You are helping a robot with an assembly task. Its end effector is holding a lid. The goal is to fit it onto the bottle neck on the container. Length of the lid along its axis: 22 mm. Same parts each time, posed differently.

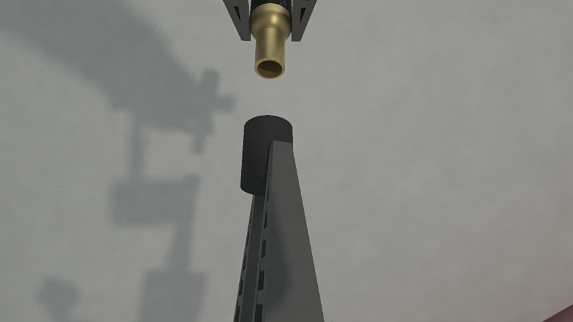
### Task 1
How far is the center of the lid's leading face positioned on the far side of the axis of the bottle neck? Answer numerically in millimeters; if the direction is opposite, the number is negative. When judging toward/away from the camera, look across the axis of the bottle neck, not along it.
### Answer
0
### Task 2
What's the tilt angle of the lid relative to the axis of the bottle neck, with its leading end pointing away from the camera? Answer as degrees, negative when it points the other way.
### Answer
0
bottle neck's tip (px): [269, 69]
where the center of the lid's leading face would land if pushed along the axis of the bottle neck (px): [269, 69]
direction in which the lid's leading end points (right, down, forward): [-0.01, -0.90, 0.43]

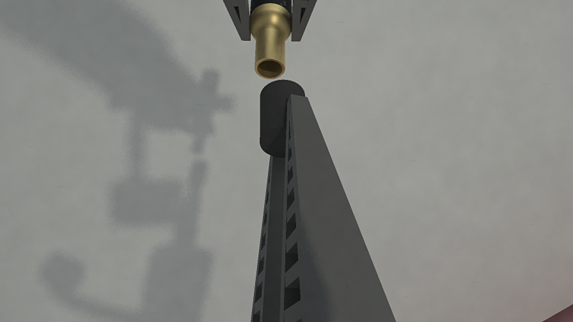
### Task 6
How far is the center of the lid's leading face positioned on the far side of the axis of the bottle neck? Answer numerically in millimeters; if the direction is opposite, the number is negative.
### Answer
2
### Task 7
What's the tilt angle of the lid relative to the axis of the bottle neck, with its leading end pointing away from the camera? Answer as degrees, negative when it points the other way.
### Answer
10
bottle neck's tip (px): [269, 69]
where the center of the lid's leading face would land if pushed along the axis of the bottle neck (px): [282, 72]
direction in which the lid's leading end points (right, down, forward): [-0.05, -0.82, 0.57]

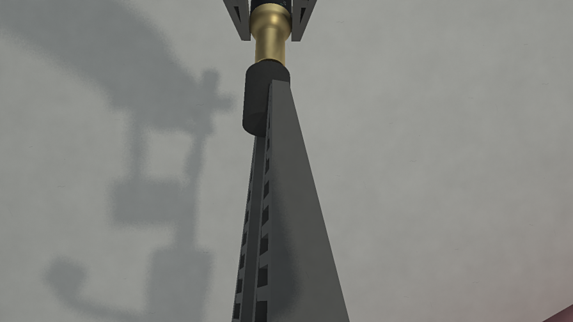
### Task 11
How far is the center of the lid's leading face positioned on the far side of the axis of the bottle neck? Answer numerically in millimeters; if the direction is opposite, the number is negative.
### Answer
0
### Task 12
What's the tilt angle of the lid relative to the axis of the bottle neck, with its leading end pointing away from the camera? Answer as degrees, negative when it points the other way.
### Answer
0
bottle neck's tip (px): [269, 69]
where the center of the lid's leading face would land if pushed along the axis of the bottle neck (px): [268, 69]
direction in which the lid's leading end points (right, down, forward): [0.00, -0.90, 0.43]

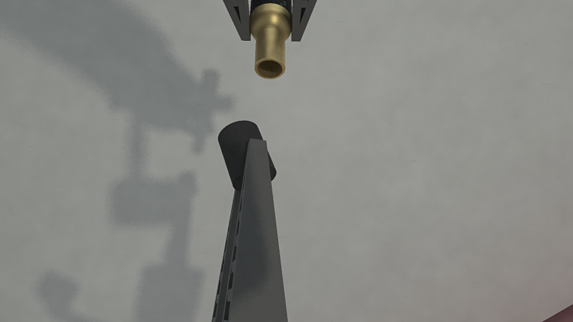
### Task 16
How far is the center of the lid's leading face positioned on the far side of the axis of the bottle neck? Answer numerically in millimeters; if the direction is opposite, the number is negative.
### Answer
17
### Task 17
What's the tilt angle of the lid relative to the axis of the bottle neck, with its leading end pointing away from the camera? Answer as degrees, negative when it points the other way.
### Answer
9
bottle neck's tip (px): [269, 69]
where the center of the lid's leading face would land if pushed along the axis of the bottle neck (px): [241, 95]
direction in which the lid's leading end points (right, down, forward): [-0.36, -0.79, 0.49]

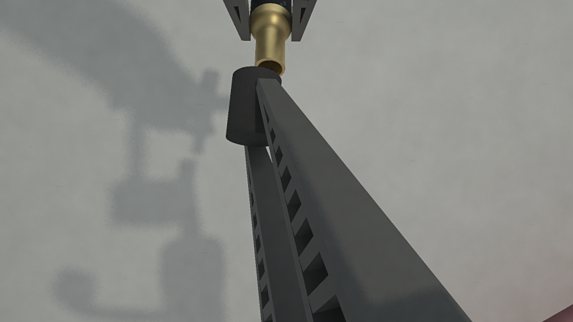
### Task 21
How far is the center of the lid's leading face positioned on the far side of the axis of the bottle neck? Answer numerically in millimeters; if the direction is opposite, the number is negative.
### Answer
-8
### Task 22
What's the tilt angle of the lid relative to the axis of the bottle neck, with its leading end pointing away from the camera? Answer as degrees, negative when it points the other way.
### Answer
-13
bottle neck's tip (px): [269, 69]
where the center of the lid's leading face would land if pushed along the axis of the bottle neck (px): [258, 52]
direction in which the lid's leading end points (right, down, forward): [0.06, -0.97, 0.22]

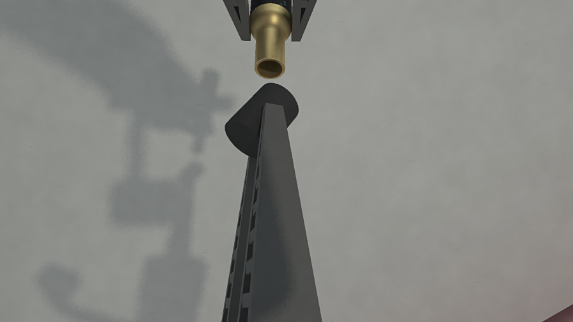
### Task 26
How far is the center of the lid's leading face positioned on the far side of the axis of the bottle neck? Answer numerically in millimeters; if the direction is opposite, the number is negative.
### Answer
2
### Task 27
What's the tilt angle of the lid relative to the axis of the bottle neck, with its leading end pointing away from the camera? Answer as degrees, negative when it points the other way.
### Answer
9
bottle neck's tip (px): [269, 69]
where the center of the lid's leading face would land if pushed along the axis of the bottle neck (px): [279, 73]
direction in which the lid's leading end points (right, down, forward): [0.52, -0.69, 0.50]
